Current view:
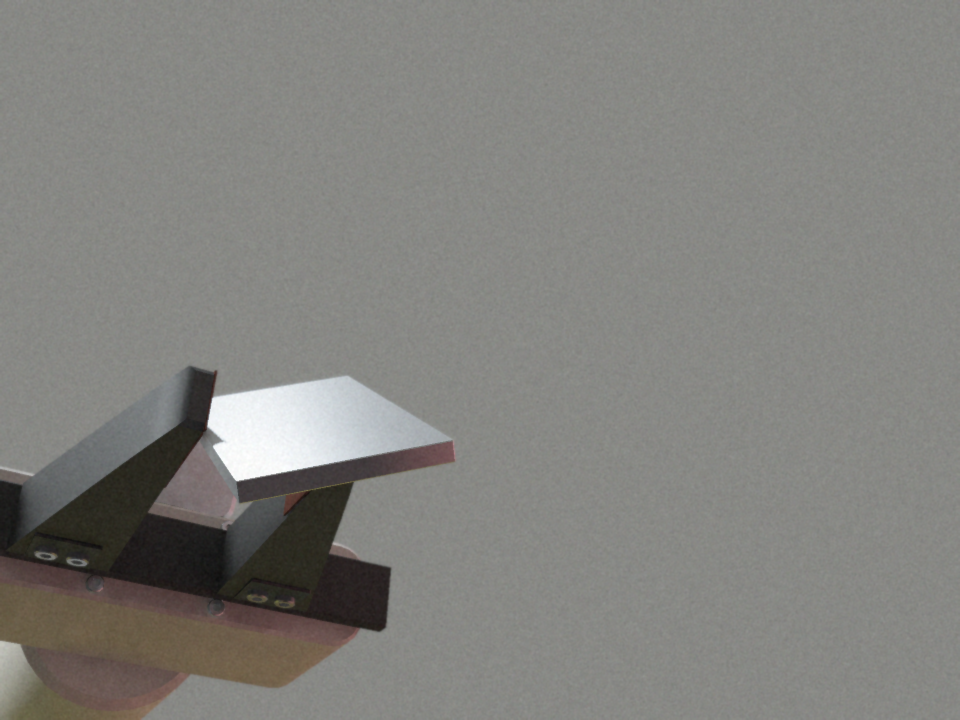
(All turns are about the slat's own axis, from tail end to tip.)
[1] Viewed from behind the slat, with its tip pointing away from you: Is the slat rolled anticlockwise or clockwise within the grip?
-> Clockwise
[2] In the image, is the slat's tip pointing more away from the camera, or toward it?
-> Toward
